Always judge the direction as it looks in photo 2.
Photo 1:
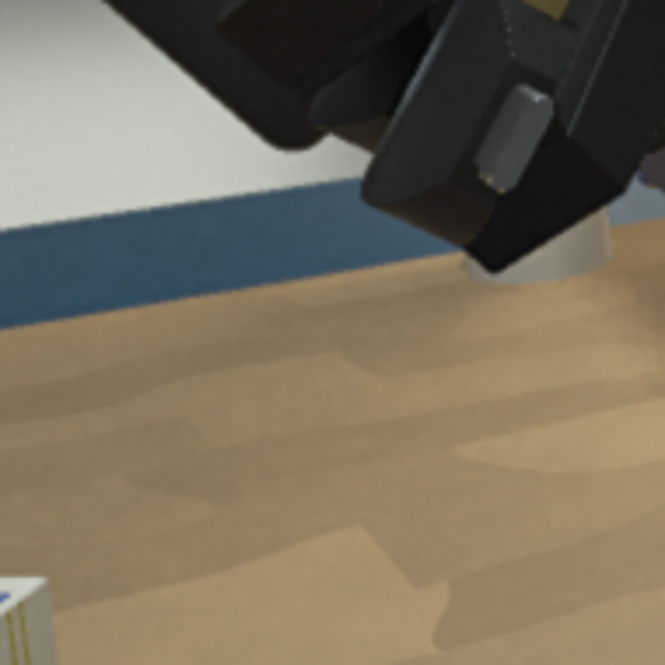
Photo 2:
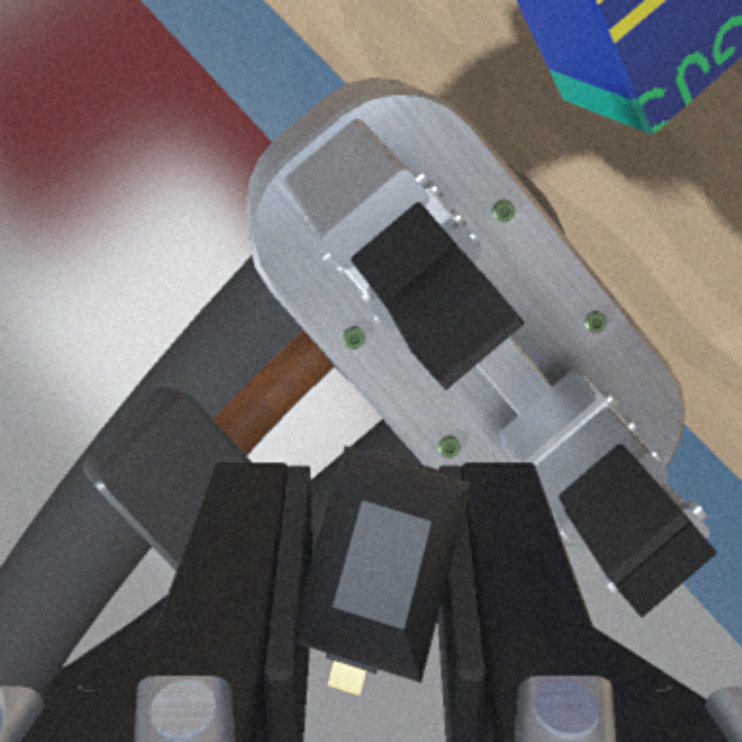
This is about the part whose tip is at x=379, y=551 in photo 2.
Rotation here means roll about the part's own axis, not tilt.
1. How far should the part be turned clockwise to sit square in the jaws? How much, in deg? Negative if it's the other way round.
-16

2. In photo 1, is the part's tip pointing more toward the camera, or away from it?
toward

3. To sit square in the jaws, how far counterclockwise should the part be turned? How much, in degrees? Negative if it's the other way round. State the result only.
16
